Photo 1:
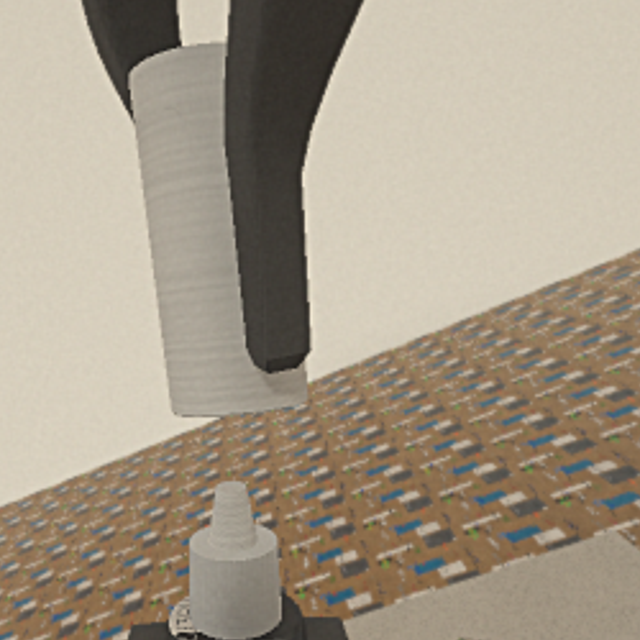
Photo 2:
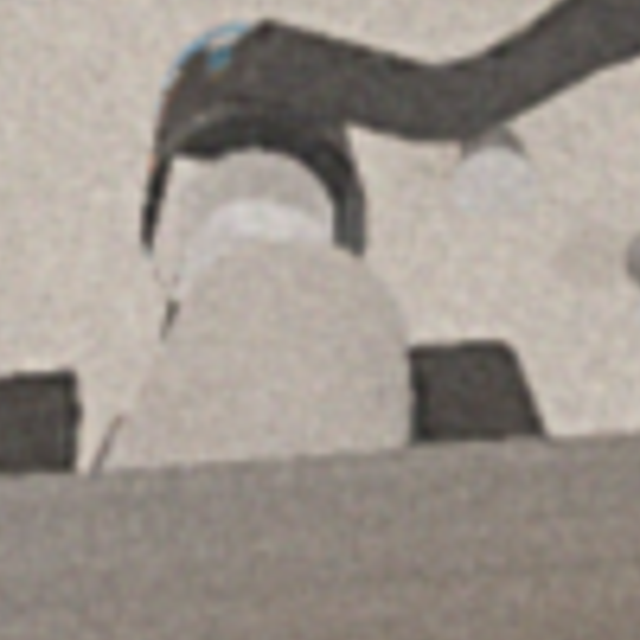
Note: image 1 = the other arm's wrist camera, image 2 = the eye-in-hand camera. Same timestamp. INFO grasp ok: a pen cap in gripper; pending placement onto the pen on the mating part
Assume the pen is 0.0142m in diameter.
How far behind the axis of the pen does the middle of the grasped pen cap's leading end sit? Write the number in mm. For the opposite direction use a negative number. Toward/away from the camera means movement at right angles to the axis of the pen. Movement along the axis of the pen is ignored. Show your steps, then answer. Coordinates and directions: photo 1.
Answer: Photo 1: leading end at x=239, y=406, pen at x=231, y=486
Photo 2: leading end at x=293, y=353, pen at x=259, y=309
Let g be the gap along the axis, d the offset away from photo 1's camera, and s the offset to the right in photo 1
s ≈ 1.5 mm
In photo 1 it looks 10.1 mm out along the axis: 0.93 g + 0.37 d = 10.1
In photo 2 it looks 2.3 mm across the axis (right is positive): -0.96 d + 0.29 s = 2.3
Solving: g = 11.6 mm, d = -1.9 mm
Answer: -1.9
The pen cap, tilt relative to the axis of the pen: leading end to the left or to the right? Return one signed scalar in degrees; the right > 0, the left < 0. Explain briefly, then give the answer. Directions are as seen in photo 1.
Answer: Leading end at x=239, y=406
30 mm back along its center line: x=214, y=135
If it were straight, that would be at x=231, y=126
The difference has a component of 17.2 px to the left
At about 9.14 px/mm, that's 17.2 / 9.14 = 1.9 mm
Its tail end leans asin(1.9 / 30) = 4° that way, so its leading end points to the right
Answer: 4
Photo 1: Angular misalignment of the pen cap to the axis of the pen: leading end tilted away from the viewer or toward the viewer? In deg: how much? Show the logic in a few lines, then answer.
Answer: If it were straight, the pen cap would be seen about 75° from end-on
It's seen about 83° from end-on
Its tail end leans 83 - 75 = 8° away from the viewer, so its leading end points toward the viewer
Answer: 8° toward
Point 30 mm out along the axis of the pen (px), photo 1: x=221, y=247
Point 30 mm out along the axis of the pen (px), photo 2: x=267, y=483
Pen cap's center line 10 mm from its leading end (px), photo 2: x=275, y=414
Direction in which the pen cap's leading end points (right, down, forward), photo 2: [0.11, -0.34, 0.93]
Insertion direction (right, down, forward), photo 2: [-0.04, -0.32, 0.95]
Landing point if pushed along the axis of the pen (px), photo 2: x=288, y=297
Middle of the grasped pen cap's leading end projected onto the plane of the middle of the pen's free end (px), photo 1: x=242, y=491
